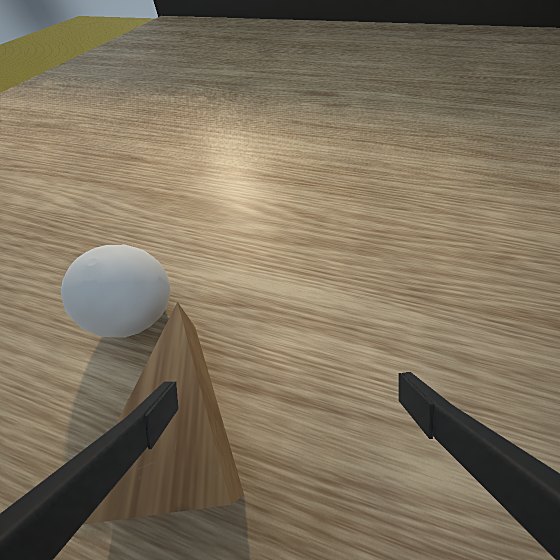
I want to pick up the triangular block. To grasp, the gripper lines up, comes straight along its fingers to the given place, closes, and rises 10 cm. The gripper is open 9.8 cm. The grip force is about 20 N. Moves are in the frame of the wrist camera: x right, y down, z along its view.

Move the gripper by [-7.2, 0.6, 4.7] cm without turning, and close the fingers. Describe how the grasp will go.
It's held firmly, and lifts cleanly.

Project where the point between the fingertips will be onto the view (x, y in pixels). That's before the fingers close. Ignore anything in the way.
[169, 369]

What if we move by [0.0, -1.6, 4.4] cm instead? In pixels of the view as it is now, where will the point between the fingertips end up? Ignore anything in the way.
[285, 334]

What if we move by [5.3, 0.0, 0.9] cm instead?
[398, 383]

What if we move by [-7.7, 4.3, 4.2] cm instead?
[158, 433]

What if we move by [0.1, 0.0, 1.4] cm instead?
[288, 379]

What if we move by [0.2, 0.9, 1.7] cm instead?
[290, 395]

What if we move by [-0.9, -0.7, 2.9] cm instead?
[270, 356]

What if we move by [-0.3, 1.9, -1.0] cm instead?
[280, 447]

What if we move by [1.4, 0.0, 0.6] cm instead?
[316, 385]
